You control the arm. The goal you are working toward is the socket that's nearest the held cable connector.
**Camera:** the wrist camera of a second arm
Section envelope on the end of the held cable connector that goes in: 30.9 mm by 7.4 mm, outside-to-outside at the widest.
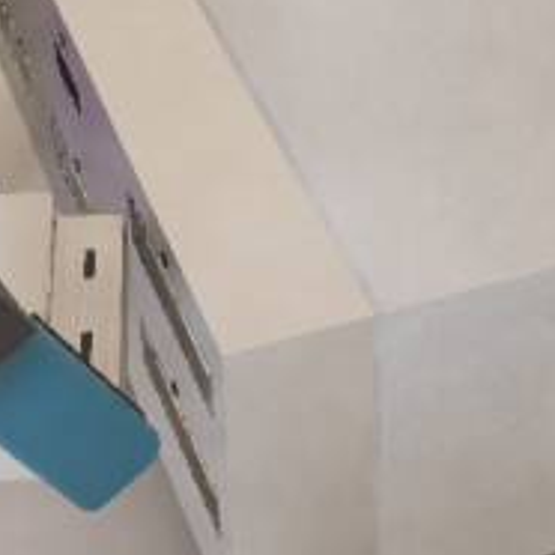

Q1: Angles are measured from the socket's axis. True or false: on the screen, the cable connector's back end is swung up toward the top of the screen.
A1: True
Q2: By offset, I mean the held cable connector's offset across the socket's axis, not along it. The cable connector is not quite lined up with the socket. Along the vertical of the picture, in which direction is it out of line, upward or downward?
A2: Downward
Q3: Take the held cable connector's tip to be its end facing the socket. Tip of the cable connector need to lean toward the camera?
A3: No
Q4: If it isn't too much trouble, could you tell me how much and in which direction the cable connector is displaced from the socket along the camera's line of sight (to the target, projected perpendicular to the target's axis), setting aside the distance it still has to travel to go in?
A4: 3.3 mm toward the camera
